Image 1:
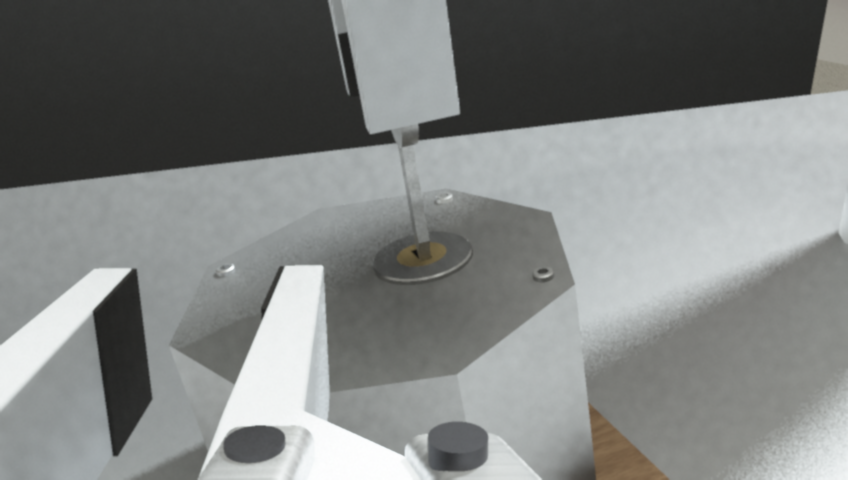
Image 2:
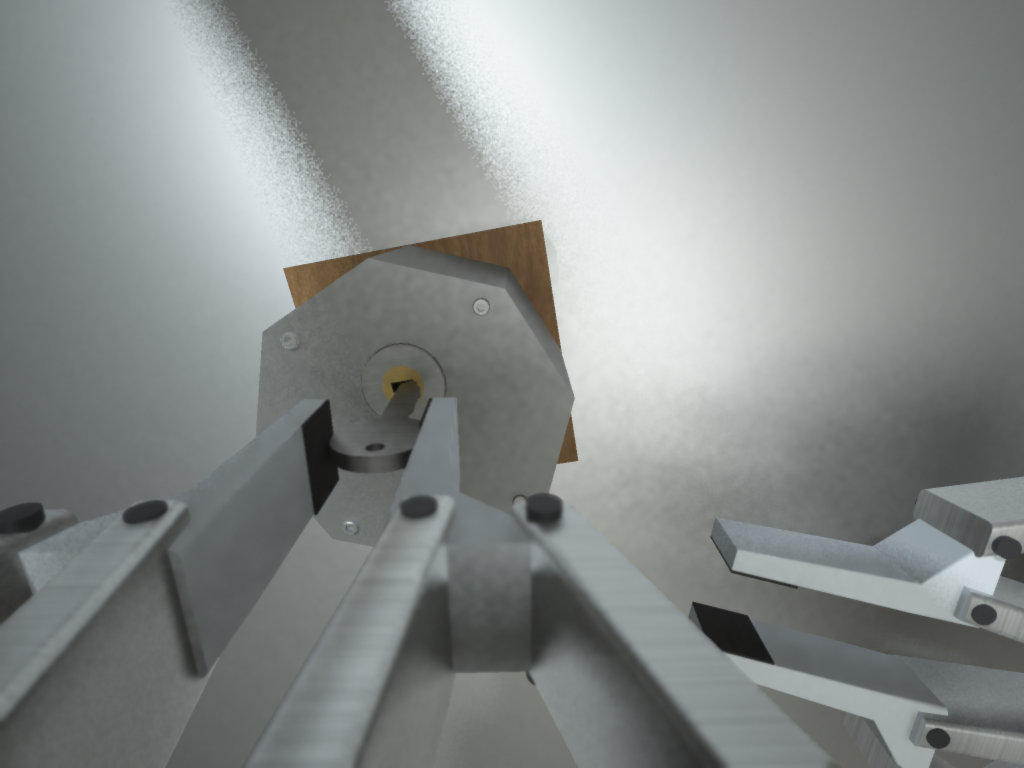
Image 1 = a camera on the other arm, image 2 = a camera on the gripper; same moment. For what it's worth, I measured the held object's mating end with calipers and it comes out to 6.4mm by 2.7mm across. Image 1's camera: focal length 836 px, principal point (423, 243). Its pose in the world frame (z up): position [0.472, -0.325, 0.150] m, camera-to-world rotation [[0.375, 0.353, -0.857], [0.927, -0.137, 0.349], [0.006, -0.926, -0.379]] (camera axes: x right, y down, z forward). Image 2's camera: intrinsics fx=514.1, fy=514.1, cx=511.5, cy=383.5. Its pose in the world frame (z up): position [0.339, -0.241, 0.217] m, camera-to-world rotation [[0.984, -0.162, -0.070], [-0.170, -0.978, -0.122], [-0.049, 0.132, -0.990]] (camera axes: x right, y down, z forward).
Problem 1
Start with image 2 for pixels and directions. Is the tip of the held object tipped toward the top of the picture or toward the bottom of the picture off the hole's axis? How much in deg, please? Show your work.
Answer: Tip at (413, 385)
50 mm back along its center line: (372, 461)
If it were straight, that would be at (364, 464)
The difference has a component of 3.6 px toward the top of the picture
At about 4.5 px/mm, that's 3.6 / 4.5 = 0.8 mm
Its rear end leans asin(0.8 / 50) = 1° that way, so its tip points toward the bottom of the picture
So: Down, 1°

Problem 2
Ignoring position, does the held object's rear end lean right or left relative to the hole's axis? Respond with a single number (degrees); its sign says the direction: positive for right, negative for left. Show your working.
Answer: Tip at (413, 385)
50 mm back along its center line: (372, 461)
If it were straight, that would be at (364, 464)
The difference has a component of 8.3 px right
At about 4.96 px/mm, that's 8.3 / 4.96 = 1.7 mm
Its rear end leans asin(1.7 / 50) = 2° that way, so its tip points left
So: 2

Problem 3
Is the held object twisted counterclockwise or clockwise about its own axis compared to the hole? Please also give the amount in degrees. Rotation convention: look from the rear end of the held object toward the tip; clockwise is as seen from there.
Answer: Clockwise, 10°

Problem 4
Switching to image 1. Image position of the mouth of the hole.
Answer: (421, 254)

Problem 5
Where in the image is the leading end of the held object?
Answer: (425, 258)

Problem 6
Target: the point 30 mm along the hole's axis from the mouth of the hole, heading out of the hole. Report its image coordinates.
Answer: (399, 140)

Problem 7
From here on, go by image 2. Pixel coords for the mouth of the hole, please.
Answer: (403, 385)

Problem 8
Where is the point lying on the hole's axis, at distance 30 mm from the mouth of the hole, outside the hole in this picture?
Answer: (376, 426)

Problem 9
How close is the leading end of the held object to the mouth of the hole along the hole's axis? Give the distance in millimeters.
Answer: 0.2 mm

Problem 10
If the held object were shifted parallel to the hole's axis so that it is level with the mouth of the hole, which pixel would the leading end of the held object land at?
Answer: (413, 385)

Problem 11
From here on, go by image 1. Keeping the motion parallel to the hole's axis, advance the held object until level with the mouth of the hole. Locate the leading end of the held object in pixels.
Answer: (425, 259)
